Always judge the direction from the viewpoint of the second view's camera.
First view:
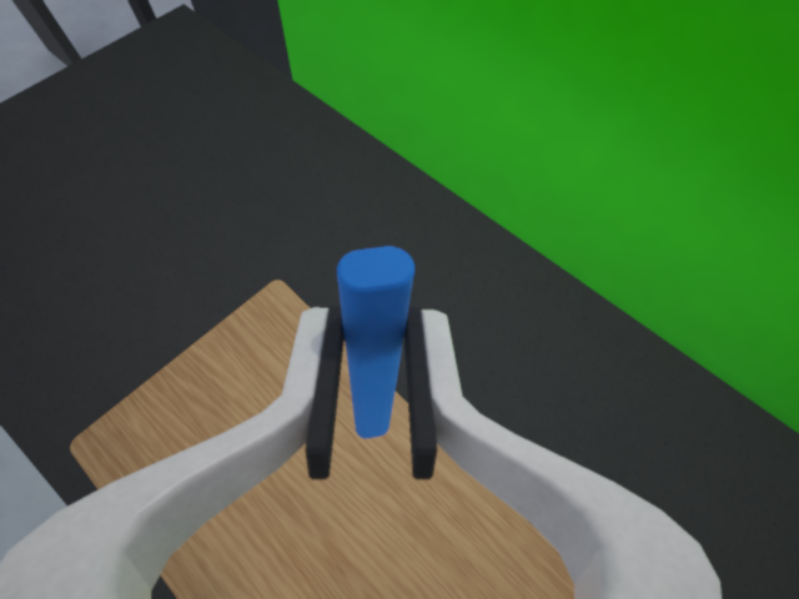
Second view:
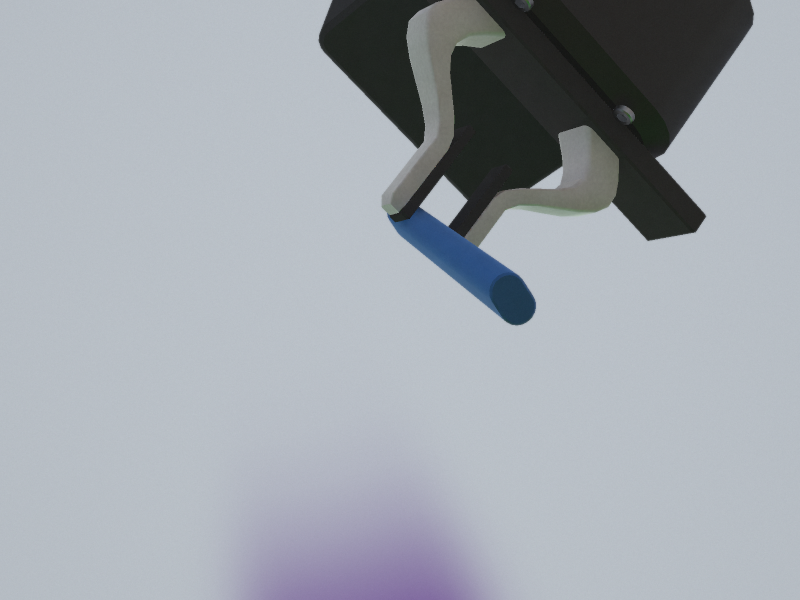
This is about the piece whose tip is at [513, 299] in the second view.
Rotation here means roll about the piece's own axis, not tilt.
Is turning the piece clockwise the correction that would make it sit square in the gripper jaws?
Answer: no
